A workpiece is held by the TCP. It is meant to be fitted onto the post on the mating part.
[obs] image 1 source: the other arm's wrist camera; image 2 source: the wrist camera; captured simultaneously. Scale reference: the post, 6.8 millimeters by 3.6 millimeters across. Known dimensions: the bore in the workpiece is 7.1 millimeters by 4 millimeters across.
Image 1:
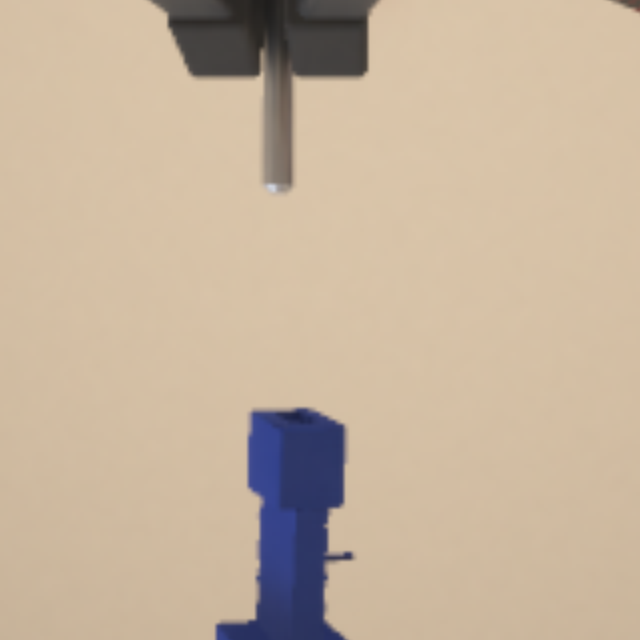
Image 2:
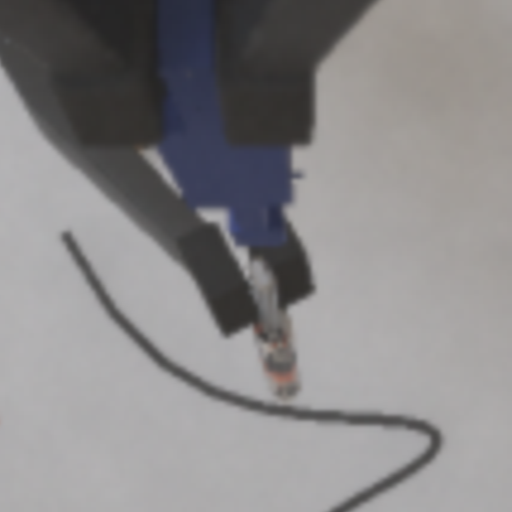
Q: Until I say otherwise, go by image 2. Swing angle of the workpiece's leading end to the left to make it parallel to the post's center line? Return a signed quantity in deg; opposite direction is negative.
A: 2
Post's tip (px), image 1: (277, 193)
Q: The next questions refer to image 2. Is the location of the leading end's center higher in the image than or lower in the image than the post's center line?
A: Higher
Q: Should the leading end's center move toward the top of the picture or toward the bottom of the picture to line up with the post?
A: Down
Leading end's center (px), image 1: (297, 417)
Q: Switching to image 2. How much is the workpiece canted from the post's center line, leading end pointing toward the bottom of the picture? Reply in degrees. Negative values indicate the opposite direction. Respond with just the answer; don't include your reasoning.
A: -1
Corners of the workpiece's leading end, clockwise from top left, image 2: (232, 178), (283, 175), (286, 245), (234, 248)
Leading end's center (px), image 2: (259, 211)
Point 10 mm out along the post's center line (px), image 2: (257, 259)
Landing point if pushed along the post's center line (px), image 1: (297, 192)
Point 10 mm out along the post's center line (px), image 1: (277, 275)
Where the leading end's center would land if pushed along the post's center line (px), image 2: (266, 253)
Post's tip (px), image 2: (260, 273)
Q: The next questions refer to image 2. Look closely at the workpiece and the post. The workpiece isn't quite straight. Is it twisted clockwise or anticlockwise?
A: clockwise
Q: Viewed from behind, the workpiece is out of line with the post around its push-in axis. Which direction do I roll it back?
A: Counterclockwise
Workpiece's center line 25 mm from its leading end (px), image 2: (243, 165)
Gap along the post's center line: 27.0 mm
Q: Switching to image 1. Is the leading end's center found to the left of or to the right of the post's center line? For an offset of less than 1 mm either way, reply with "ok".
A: Right
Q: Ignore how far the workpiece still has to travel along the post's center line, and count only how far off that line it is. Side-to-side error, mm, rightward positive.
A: 2.3 mm
